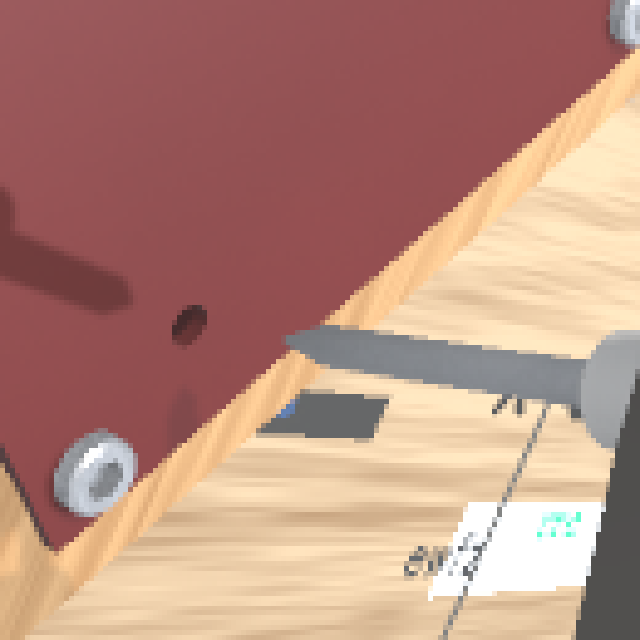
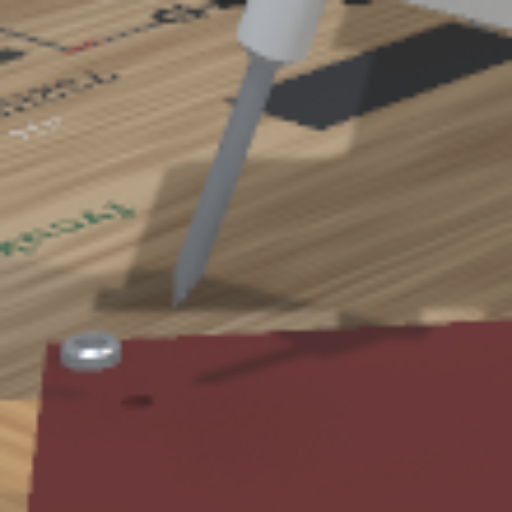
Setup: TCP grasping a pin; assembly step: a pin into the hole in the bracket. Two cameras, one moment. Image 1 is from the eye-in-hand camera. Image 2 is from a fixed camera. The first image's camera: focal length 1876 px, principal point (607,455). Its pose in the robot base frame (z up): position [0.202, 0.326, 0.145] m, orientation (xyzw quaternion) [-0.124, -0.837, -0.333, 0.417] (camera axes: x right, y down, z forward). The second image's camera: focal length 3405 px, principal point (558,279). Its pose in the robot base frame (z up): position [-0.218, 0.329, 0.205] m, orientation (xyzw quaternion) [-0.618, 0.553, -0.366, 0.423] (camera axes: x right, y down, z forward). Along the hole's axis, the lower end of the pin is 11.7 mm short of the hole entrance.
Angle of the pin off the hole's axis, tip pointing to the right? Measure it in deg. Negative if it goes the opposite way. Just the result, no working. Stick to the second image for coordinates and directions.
-20.7
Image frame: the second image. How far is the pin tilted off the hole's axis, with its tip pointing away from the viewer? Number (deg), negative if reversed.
6.7
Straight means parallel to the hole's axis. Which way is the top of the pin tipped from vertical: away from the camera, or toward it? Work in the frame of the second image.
toward
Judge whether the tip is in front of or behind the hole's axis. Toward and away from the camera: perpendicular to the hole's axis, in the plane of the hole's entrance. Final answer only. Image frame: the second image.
In front
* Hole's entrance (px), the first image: (189,325)
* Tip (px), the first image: (284,339)
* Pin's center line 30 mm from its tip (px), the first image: (579,383)
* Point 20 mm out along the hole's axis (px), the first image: (368,436)
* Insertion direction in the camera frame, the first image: [-0.78, -0.45, 0.43]
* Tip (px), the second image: (176,305)
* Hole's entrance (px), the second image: (136,401)
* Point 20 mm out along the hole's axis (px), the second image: (125,236)
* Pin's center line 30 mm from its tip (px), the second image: (261,72)
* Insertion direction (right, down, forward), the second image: [0.02, 0.93, 0.38]
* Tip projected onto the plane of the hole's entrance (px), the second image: (182,401)
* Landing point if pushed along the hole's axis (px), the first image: (180,276)
